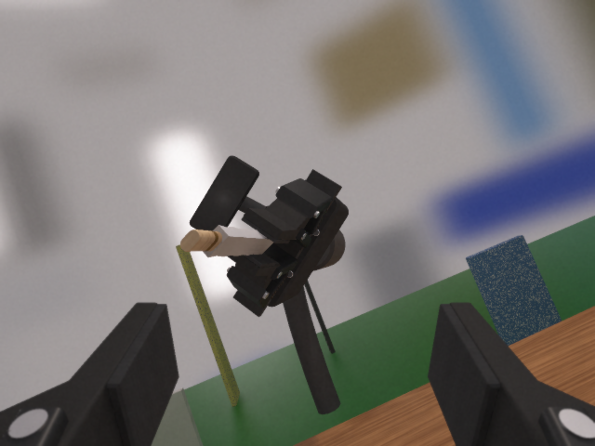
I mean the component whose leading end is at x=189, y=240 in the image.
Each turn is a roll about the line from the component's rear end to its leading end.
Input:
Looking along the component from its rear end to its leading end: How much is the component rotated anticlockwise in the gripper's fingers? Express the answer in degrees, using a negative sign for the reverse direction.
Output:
12.5
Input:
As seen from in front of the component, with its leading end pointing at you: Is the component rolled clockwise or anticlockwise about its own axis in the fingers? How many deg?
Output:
clockwise, 12.5°
